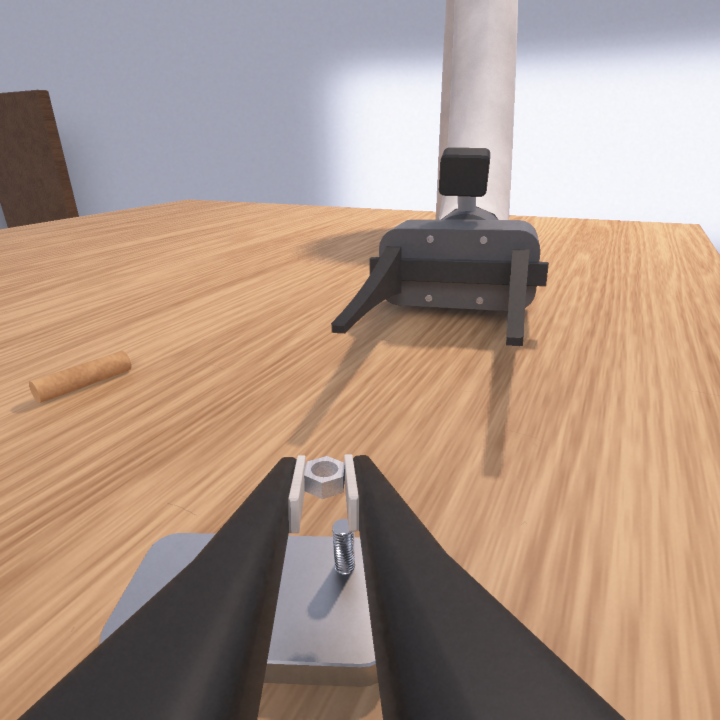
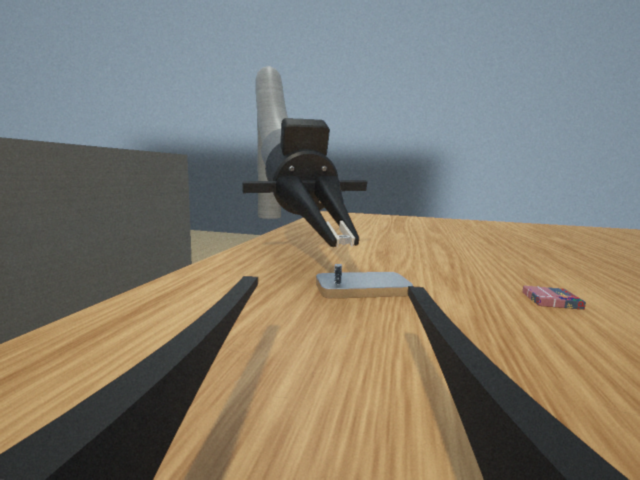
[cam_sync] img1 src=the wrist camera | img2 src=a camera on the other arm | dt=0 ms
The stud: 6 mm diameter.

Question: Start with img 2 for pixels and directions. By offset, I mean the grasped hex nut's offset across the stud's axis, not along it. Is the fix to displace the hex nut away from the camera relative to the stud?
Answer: No

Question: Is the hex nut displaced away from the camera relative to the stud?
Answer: Yes
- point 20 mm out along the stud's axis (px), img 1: (340, 464)
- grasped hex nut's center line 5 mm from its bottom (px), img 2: (343, 236)
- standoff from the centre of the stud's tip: 16.2 mm

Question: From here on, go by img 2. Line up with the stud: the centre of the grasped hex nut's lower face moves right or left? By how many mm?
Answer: left, 2.8 mm

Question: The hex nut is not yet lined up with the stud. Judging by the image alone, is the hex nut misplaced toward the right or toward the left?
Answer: Toward the right
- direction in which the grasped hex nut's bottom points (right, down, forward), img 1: [-0.01, 0.92, 0.40]
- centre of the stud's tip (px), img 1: (343, 526)
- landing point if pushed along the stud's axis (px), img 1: (328, 535)

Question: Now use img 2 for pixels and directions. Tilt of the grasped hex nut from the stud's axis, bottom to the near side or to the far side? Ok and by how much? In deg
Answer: far side, 1.3°
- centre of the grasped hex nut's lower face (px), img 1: (325, 485)
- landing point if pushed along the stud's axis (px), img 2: (342, 263)
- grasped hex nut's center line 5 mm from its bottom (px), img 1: (324, 469)
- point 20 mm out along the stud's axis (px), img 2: (339, 238)
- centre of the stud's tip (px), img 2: (338, 264)
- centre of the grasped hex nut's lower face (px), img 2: (343, 242)
